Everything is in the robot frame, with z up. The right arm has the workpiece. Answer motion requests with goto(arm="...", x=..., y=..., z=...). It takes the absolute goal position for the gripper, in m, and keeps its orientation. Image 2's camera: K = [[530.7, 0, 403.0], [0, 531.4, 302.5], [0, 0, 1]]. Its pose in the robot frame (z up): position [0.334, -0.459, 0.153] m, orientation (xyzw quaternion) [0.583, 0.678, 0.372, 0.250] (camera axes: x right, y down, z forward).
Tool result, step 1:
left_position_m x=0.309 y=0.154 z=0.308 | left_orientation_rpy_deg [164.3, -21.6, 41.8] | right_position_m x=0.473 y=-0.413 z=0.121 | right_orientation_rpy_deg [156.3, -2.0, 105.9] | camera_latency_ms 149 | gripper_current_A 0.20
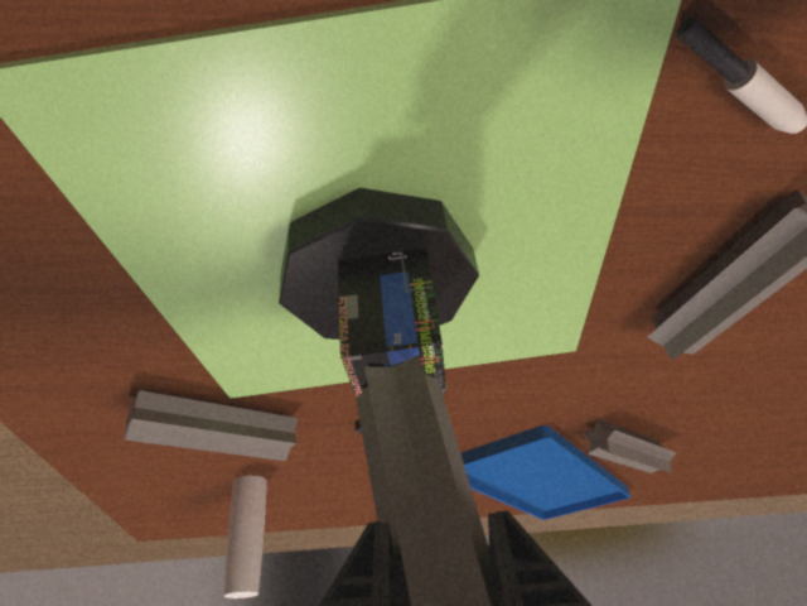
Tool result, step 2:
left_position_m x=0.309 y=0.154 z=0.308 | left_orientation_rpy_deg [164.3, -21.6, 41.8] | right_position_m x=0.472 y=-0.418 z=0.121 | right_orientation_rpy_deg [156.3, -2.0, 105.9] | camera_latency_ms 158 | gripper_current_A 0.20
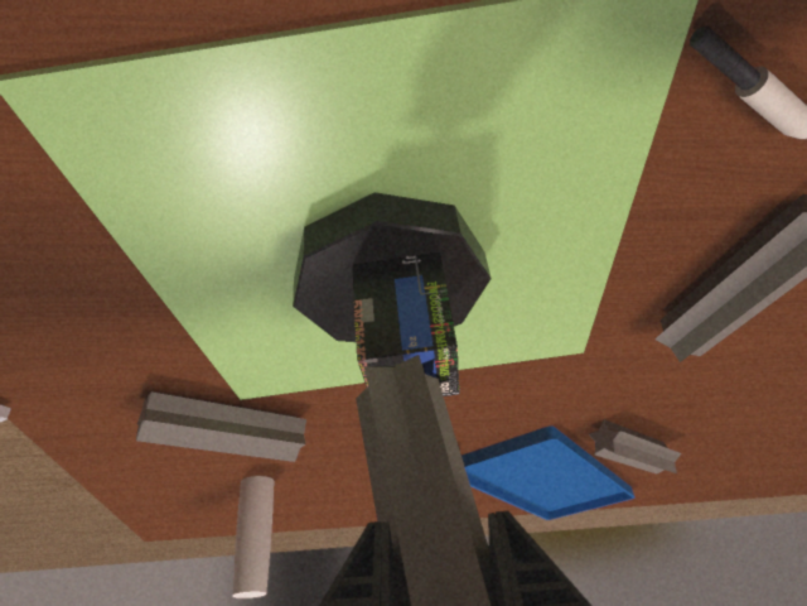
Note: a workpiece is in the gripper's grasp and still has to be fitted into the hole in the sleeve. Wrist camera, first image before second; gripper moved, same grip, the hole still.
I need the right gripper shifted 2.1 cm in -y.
goto(arm="right", x=0.472, y=-0.439, z=0.121)
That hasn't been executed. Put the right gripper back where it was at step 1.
goto(arm="right", x=0.473, y=-0.413, z=0.121)
